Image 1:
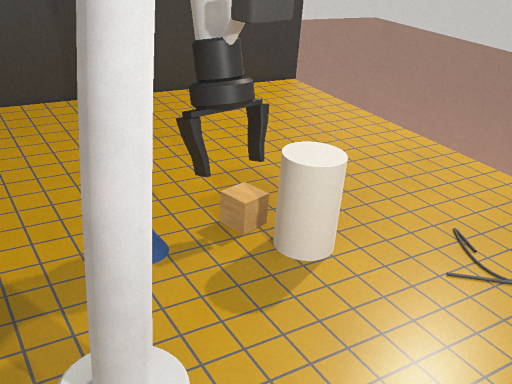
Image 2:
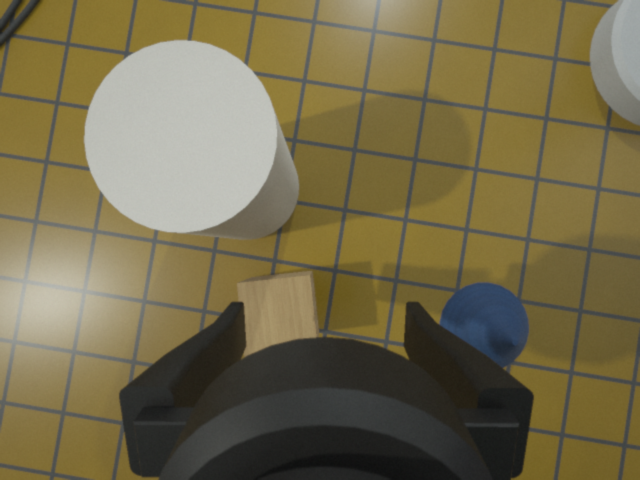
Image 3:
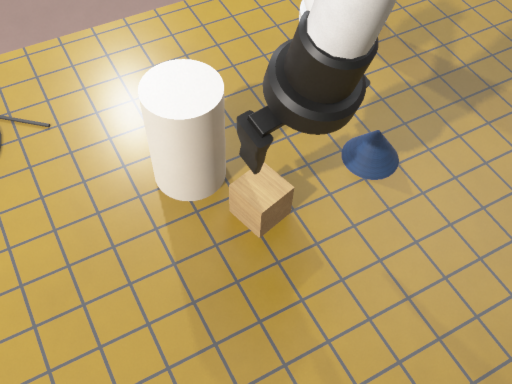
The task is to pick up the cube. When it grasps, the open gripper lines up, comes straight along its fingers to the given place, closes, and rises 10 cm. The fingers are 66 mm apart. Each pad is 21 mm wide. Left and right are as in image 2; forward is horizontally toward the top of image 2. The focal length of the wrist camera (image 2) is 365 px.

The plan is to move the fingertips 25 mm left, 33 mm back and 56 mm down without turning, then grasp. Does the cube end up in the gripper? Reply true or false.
false
